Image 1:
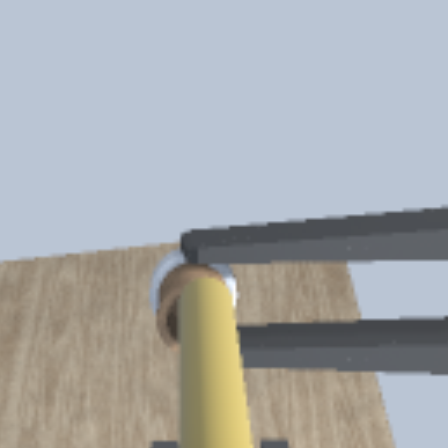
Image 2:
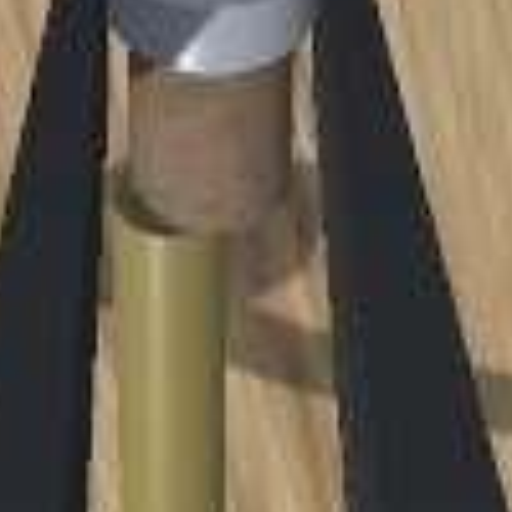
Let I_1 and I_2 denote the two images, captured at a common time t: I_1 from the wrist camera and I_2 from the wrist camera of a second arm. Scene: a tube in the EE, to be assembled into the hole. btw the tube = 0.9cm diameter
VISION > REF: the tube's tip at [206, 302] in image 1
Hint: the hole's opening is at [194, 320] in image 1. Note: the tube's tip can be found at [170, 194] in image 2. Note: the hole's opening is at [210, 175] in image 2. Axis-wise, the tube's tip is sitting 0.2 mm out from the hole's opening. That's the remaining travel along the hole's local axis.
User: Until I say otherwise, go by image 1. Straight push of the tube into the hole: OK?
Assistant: Not yet. Move the tube 2.0 mm to the left and 3.2 mm toward the bottom of the picture. Then slide it straight in.
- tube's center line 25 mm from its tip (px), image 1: [208, 344]
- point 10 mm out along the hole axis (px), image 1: [194, 336]
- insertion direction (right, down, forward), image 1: [-0.01, -0.24, 0.97]
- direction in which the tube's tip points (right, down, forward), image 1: [-0.01, -0.24, 0.97]
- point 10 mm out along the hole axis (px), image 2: [209, 266]
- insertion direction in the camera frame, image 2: [0.00, -0.86, -0.52]
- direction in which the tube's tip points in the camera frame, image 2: [0.00, -0.86, -0.52]
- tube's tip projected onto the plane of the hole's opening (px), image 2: [170, 193]
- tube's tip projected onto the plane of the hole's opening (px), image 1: [206, 302]
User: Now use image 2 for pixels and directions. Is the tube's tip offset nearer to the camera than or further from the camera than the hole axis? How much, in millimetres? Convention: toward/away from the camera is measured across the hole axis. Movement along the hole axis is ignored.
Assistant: 2.0 mm nearer
